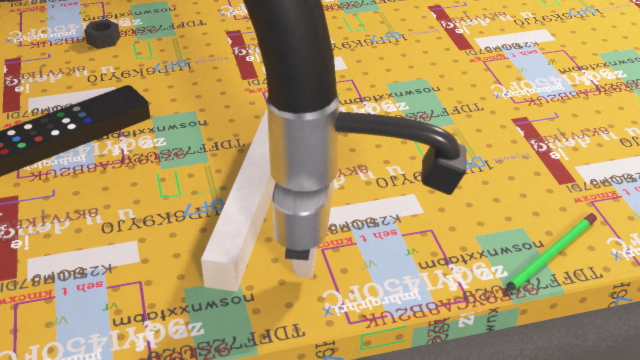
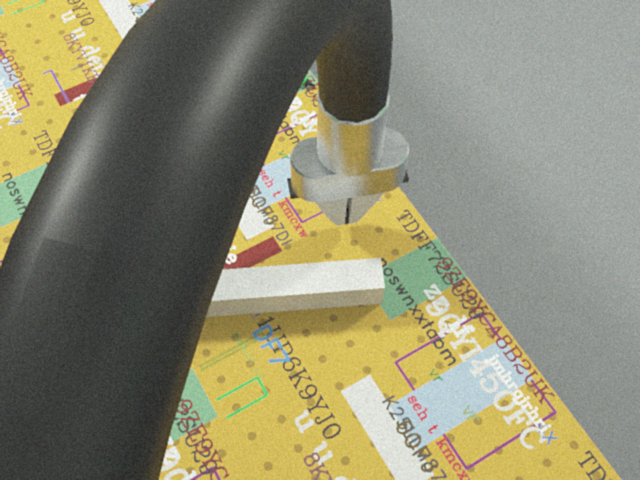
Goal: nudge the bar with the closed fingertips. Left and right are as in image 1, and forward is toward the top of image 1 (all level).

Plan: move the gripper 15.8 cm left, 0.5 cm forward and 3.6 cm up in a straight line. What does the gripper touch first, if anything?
The bar
